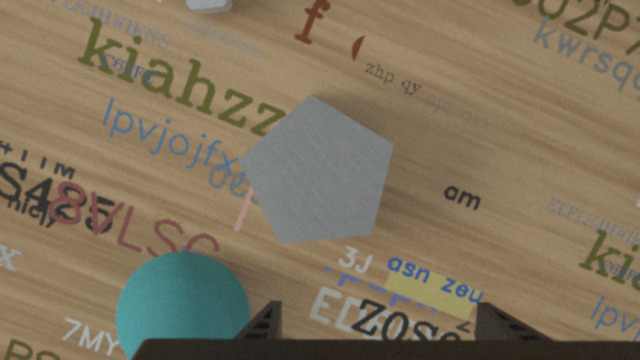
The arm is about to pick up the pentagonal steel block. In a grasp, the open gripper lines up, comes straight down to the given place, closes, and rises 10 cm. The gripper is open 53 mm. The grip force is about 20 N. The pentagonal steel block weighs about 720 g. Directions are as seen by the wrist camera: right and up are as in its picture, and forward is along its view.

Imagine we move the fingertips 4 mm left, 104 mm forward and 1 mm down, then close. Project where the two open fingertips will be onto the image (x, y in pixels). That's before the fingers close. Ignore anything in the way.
[290, 258] and [398, 259]

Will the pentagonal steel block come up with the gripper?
No.
